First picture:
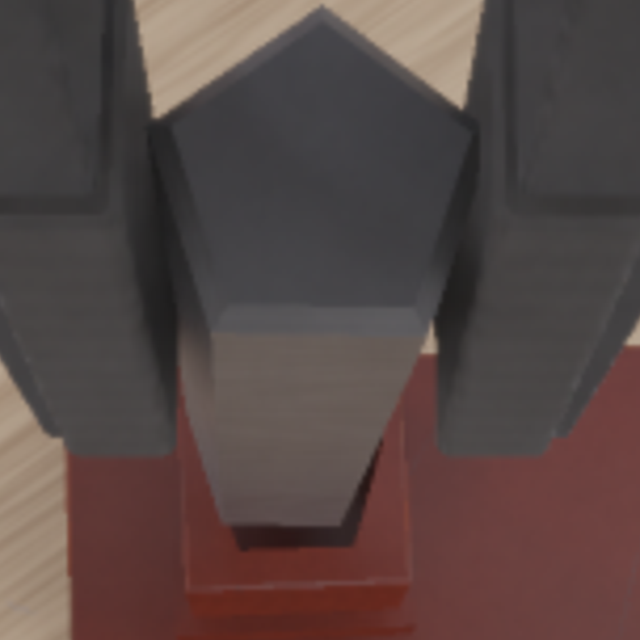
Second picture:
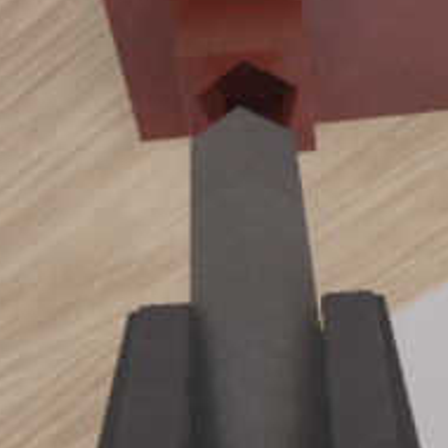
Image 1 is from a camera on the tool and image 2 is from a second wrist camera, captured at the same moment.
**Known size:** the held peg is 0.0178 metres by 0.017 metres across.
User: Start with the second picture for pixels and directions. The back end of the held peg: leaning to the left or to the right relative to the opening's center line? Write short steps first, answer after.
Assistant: Leading end at (243, 145)
50 mm back along its center line: (260, 384)
If it were straight, that would be at (249, 369)
The difference has a component of 10.6 px to the right
At about 7.58 px/mm, that's 10.6 / 7.58 = 1.4 mm
Its back end leans asin(1.4 / 50) = 2° that way, so its leading end points to the left
So: Right
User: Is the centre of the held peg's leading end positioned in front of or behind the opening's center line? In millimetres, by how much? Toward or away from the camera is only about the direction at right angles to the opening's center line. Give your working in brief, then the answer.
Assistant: The second picture: leading end at (243, 145), opening at (249, 106)
The first picture: leading end at (281, 446), opening at (293, 470)
Let g be the gap along the axis, d the offset away from the second picture's camera, and s the offset to the right in the second picture
s ≈ -1.3 mm
In the second picture it looks 6.6 mm out along the axis: 0.55 g + 0.83 d + 0.01 s = 6.6
In the first picture it looks 2.1 mm out along the axis: 0.25 g - 0.97 d - 0.01 s = 2.1
Solving: g = 11.0 mm, d = 0.7 mm
So: Behind, 0.7 mm
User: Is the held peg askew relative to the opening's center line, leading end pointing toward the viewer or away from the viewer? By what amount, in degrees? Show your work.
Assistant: If it were straight, the held peg would be seen about 36° from end-on
It's seen about 40° from end-on
Its back end leans 40 - 36 = 4° away from the viewer, so its leading end points toward the viewer
So: Toward, 4 degrees
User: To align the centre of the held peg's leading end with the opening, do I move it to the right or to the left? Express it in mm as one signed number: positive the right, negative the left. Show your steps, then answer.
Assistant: Leading end at (243, 145), opening at (249, 106)
Gap along the axis ≈ 11.0 mm
Pushed straight in, it lands at (242, 109)
Its miss has a component of 6.9 px to the left
Scale that way ≈ 5.51 px/mm
Offset = 6.9 / 5.51 = 1.3 mm
So: +1.3
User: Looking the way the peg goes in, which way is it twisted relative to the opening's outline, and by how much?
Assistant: Clockwise, 3°
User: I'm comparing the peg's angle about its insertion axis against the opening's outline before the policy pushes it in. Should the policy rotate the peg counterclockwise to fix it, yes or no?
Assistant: Yes.
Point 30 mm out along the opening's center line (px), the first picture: (298, 378)
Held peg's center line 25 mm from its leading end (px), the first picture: (290, 384)
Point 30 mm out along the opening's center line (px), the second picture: (253, 212)
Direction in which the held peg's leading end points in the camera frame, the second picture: [-0.16, -0.71, 0.68]
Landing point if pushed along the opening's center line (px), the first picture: (280, 475)
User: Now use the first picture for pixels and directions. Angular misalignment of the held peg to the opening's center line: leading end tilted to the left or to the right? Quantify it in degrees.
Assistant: Left, 1 degree
